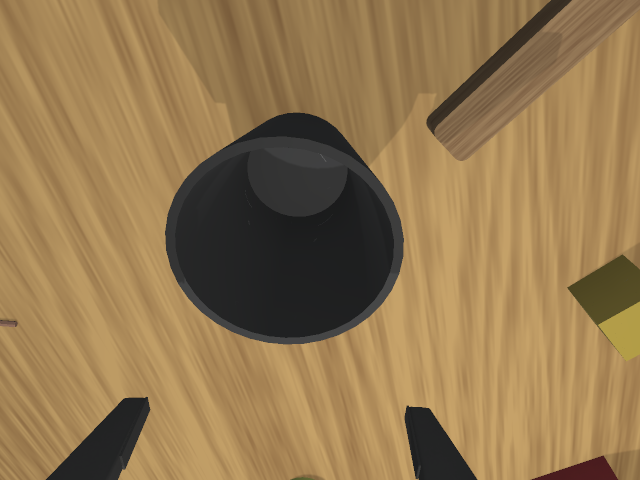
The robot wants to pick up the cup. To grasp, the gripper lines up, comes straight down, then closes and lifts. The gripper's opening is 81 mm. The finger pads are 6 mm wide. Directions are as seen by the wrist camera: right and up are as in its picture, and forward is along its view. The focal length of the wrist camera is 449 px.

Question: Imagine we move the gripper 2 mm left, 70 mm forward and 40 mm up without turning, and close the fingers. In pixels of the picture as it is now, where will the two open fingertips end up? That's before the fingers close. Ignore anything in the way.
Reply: (200, 264) and (372, 270)

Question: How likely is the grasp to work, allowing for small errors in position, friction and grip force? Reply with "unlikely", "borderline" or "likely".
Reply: unlikely
